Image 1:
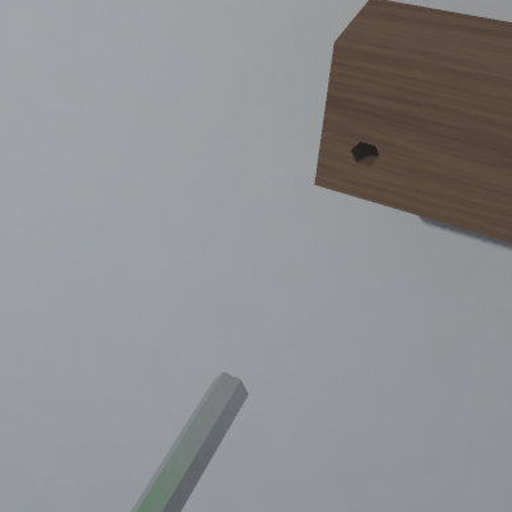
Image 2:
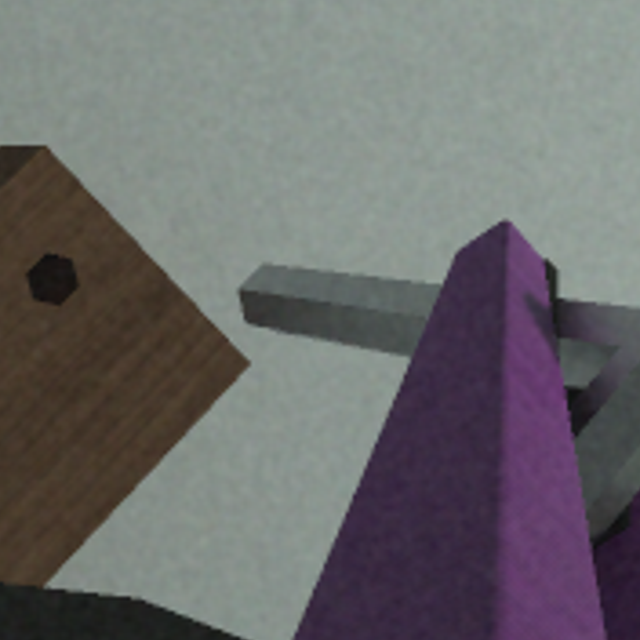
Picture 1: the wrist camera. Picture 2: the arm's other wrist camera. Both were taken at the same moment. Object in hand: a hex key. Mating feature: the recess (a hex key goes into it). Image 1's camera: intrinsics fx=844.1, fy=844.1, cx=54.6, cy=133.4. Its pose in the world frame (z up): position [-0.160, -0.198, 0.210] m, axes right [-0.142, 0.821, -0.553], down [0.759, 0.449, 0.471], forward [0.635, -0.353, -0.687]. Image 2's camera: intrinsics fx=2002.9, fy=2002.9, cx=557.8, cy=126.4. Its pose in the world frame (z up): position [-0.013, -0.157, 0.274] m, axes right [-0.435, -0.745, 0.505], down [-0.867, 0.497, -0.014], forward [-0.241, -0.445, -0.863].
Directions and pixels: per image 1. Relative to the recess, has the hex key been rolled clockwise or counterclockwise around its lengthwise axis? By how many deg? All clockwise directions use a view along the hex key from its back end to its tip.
0°
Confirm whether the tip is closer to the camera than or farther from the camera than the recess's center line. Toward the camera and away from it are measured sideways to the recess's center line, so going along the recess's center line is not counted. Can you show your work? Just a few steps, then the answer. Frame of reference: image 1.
Image 1: tip at (232, 385), recess at (365, 154)
Image 2: tip at (268, 297), recess at (52, 279)
Let g be the gap along the axis, d the offset away from image 1's camera, and s the offset to the right in image 1
s ≈ 1.0 mm
In image 1 it looks 40.2 mm out along the axis: 0.57 g + 0.82 d = 40.2
In image 2 it looks 16.6 mm out along the axis: 0.28 g - 0.6 d - 0.75 s = 16.6
Solving: g = 67.1 mm, d = 2.4 mm
Final answer: Farther
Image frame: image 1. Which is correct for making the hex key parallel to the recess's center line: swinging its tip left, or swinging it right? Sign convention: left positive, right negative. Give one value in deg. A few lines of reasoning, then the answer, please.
Tip at (232, 385)
20 mm back along its center line: (172, 484)
If it were straight, that would be at (172, 484)
The difference has a component of 0.0 px left
At about 7.76 px/mm, that's 0.0 / 7.76 = 0.0 mm
Its back end leans asin(0.0 / 20) = 0° that way
Final answer: 0
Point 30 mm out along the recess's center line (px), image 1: (315, 235)
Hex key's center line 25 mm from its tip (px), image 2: (406, 319)
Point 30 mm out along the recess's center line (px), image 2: (142, 295)
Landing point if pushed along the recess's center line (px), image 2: (32, 260)
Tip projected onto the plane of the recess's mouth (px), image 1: (364, 166)
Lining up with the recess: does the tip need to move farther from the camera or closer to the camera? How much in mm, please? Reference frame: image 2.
2.6 mm farther
